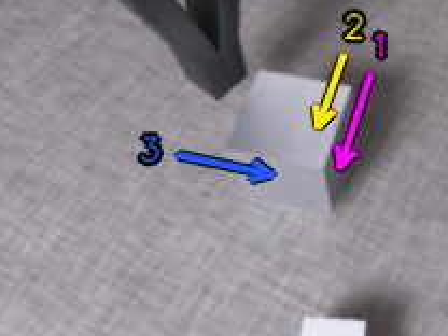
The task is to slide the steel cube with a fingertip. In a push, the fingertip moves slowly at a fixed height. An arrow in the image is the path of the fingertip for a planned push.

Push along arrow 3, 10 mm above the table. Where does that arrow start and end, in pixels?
From (179, 155) to (270, 174)

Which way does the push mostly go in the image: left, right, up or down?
right

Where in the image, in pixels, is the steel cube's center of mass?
(296, 143)

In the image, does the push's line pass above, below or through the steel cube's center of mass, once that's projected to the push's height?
Below it

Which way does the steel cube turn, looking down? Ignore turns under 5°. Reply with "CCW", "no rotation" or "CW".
CCW
